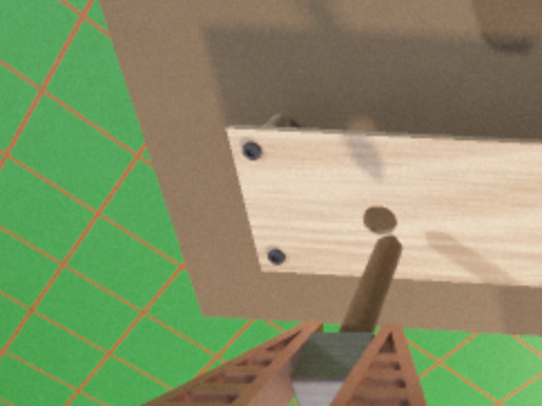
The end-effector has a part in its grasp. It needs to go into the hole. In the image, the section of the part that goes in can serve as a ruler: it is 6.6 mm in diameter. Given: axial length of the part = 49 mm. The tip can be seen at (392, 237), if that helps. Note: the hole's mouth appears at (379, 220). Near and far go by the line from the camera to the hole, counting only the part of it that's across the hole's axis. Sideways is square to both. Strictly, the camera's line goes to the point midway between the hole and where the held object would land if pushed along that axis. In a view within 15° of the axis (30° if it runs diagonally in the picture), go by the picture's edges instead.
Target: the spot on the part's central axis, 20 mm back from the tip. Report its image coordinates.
(371, 292)
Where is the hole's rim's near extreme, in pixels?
(385, 208)
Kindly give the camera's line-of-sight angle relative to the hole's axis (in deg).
37
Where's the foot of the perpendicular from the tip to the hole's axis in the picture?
(369, 241)
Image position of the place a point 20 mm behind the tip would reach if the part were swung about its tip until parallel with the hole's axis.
(369, 290)
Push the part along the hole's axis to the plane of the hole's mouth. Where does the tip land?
(401, 217)
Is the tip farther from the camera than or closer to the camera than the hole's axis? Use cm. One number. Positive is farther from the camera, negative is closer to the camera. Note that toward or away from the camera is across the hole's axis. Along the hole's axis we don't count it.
-0.4
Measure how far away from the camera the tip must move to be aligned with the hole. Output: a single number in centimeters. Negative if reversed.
0.4
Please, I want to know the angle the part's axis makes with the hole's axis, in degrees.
2
